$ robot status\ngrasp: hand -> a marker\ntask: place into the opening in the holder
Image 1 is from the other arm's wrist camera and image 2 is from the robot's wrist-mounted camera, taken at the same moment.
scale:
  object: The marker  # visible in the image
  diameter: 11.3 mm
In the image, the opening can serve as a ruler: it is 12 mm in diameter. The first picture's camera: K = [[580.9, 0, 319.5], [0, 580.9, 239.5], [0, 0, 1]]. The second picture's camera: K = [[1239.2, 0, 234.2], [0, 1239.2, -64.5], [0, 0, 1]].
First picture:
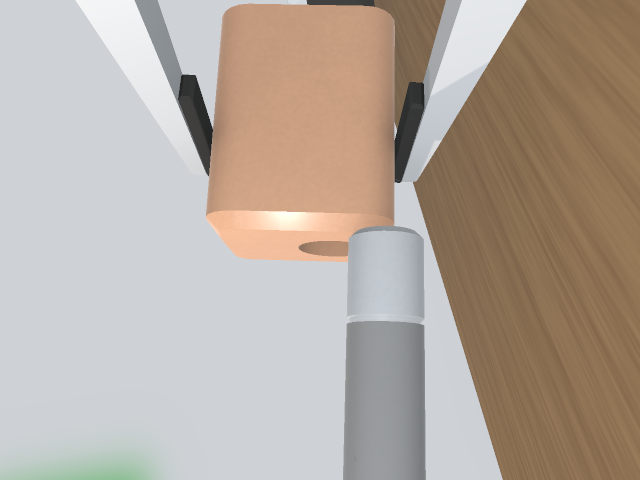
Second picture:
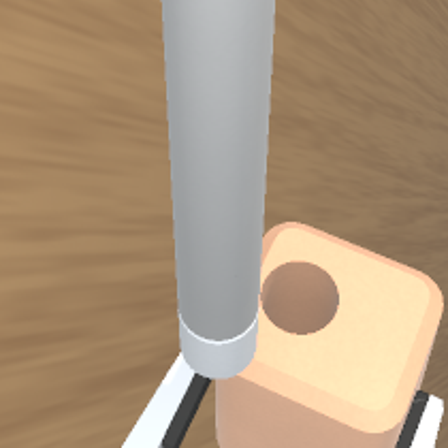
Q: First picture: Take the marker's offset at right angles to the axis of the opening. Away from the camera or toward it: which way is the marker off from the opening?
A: toward

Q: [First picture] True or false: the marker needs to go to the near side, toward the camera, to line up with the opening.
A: False

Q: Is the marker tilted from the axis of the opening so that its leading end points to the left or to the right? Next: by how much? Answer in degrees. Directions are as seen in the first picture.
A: 0°

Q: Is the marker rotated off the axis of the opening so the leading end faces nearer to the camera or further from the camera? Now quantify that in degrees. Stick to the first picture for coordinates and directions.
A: 0°

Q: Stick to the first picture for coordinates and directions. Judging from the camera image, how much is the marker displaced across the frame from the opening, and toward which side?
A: 8 mm toward the right

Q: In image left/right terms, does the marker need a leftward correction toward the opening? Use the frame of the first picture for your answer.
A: Yes
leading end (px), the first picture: (385, 233)
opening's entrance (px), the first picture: (333, 249)
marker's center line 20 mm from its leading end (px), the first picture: (384, 368)
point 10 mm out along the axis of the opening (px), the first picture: (331, 306)
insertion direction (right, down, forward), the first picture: [0.03, -0.97, 0.24]
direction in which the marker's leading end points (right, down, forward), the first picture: [0.03, -0.97, 0.24]
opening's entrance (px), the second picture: (299, 297)
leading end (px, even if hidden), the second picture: (218, 344)
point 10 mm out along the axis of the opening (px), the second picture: (303, 265)
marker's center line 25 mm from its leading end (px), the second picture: (218, 263)
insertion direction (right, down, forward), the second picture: [-0.01, 0.67, 0.74]
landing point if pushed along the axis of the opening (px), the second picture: (218, 344)
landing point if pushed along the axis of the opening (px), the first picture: (385, 232)
